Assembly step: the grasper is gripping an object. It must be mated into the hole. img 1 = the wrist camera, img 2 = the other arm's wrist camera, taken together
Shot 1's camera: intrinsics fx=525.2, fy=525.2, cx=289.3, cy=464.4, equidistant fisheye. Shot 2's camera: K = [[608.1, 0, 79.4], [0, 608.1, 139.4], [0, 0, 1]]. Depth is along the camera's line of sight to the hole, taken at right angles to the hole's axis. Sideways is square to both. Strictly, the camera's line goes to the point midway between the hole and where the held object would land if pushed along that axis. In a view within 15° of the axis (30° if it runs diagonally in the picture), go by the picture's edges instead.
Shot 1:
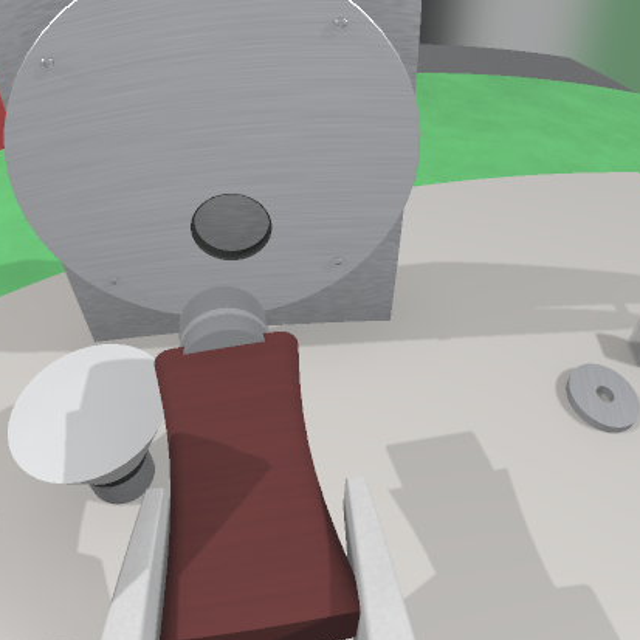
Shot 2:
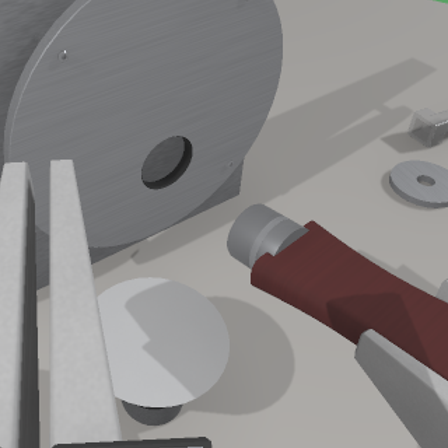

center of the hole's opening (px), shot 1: (231, 228)
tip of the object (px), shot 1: (222, 320)
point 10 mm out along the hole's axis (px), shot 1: (230, 243)
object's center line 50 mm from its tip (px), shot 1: (239, 456)
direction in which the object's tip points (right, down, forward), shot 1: [-0.16, -0.78, 0.61]
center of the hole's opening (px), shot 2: (167, 163)
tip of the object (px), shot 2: (247, 229)
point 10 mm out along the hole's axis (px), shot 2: (180, 175)
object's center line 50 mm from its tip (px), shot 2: (362, 300)
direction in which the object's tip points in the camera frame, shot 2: [-0.59, -0.38, 0.72]
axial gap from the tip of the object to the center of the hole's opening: 53.9 mm
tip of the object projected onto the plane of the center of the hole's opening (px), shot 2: (167, 159)
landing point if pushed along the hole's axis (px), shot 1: (229, 222)
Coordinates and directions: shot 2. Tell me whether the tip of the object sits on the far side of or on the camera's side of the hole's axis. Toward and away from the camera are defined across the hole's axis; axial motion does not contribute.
camera's side
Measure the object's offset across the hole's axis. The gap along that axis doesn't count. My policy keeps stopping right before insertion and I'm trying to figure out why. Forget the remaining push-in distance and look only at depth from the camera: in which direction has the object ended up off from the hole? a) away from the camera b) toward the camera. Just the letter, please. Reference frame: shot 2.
b
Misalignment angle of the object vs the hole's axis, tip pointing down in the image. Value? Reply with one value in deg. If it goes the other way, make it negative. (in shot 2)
9
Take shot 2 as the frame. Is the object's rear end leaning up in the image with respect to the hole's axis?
yes
